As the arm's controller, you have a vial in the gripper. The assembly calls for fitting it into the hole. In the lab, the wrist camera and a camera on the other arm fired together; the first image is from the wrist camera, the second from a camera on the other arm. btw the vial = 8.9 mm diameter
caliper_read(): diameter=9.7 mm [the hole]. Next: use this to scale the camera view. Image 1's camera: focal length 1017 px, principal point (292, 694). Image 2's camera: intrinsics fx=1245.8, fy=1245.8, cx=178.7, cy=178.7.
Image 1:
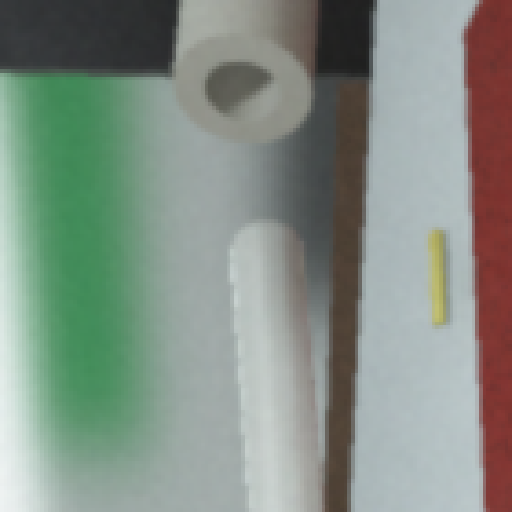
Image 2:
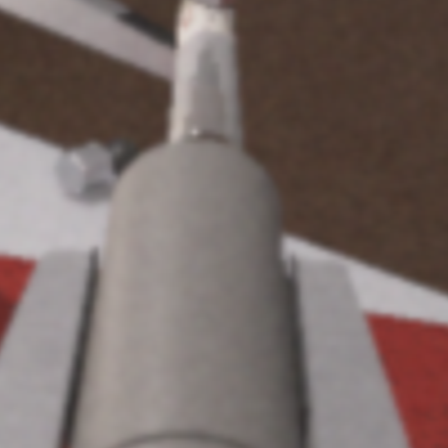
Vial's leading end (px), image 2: (206, 164)
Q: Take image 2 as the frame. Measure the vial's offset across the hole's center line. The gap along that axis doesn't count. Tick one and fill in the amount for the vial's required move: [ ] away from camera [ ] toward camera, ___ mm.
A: Toward camera, 5 mm
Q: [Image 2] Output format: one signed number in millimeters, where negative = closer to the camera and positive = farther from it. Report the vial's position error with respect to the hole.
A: 5
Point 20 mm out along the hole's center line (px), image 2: (198, 130)
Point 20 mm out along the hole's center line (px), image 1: (230, 230)
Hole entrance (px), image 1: (242, 92)
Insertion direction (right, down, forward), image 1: [0.07, -0.98, 0.20]
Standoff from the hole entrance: 20 mm
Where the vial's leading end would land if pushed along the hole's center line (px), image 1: (276, 104)
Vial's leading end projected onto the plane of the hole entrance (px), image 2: (203, 254)
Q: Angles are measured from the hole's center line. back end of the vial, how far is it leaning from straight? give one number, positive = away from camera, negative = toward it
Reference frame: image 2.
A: +8°
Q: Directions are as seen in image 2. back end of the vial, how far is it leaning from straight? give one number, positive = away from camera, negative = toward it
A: +8°
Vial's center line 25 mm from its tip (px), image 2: (206, 102)
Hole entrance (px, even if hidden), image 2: (195, 216)
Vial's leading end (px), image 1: (265, 241)
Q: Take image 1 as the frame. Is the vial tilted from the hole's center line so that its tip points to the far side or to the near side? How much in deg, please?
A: 0 degrees
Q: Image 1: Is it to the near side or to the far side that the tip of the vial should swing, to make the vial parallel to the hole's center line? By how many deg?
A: 0 degrees
